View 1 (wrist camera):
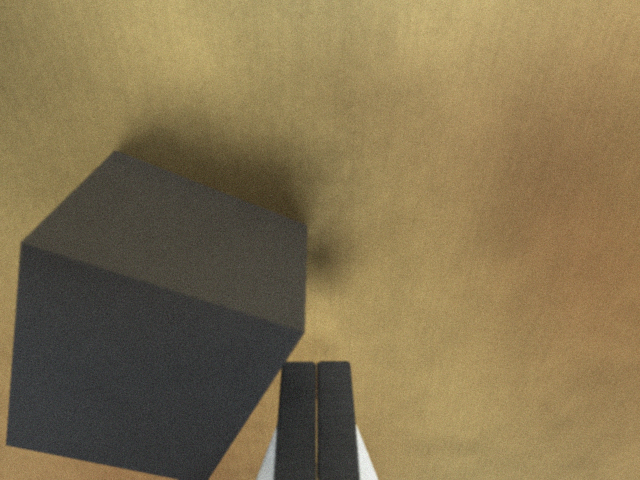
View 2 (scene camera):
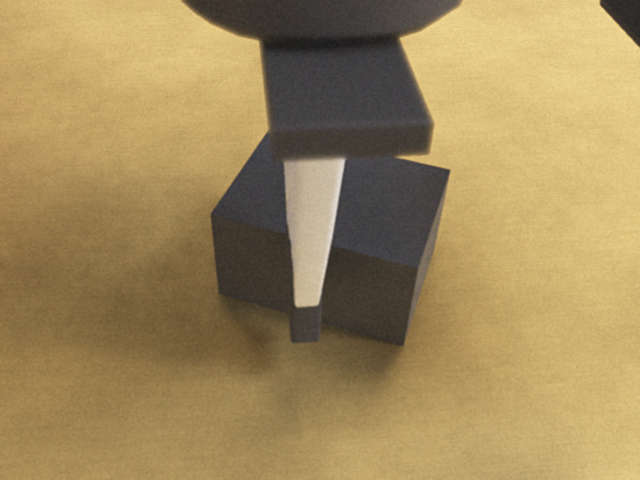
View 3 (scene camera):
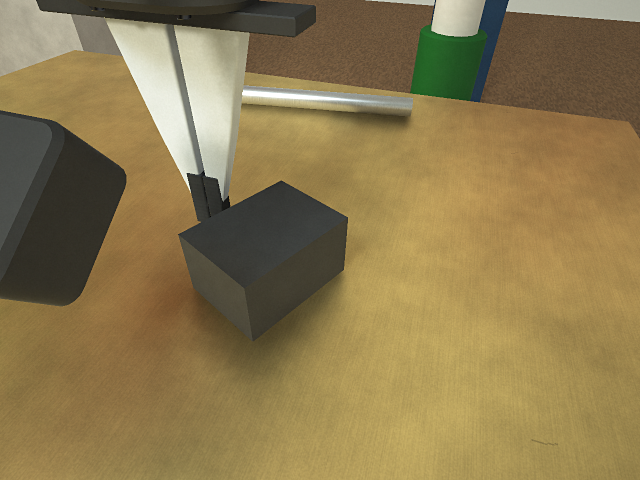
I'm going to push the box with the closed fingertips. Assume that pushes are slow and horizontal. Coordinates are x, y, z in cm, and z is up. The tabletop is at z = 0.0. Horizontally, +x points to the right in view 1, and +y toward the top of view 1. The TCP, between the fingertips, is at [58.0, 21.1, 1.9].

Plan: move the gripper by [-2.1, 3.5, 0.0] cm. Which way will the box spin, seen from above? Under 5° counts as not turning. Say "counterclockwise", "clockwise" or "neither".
counterclockwise

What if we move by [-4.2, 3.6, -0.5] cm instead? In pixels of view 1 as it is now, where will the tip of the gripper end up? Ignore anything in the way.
[126, 250]
